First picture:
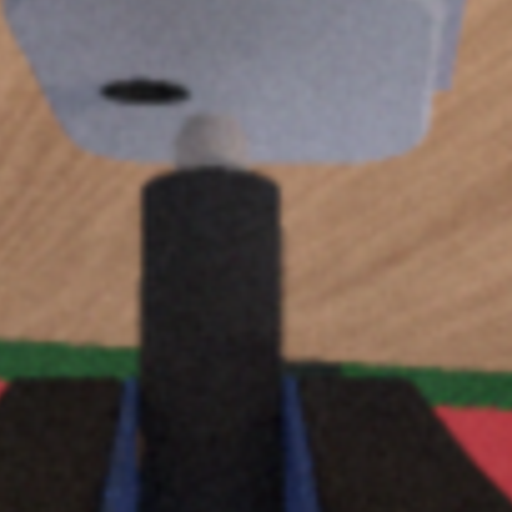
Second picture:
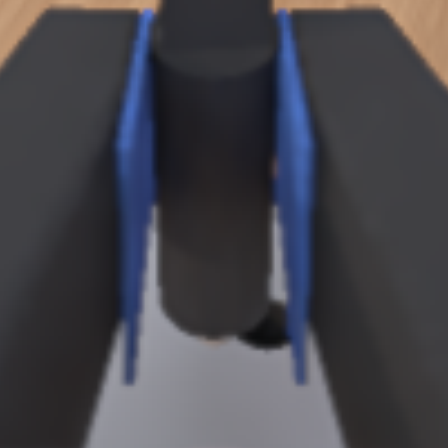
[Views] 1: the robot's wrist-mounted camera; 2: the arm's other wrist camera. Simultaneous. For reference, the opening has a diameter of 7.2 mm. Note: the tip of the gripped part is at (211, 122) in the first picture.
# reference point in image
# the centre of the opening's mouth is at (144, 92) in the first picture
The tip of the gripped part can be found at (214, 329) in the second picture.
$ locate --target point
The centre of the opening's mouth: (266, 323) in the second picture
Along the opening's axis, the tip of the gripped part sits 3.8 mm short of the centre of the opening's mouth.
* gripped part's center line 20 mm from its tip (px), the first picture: (211, 357)
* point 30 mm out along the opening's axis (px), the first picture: (134, 445)
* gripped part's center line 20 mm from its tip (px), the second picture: (214, 206)
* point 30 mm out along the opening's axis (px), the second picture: (279, 113)
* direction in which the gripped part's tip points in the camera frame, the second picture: [0.00, 0.79, 0.61]
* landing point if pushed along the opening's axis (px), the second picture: (214, 353)
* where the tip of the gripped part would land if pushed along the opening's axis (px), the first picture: (212, 78)

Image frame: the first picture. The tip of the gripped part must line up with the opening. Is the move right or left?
left

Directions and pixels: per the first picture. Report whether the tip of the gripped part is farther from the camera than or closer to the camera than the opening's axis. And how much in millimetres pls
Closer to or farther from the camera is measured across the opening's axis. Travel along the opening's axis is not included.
5 mm closer

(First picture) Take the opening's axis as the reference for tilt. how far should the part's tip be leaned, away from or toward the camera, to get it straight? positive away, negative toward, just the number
-6.2°

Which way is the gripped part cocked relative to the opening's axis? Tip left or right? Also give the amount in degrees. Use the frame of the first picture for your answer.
1.0° left
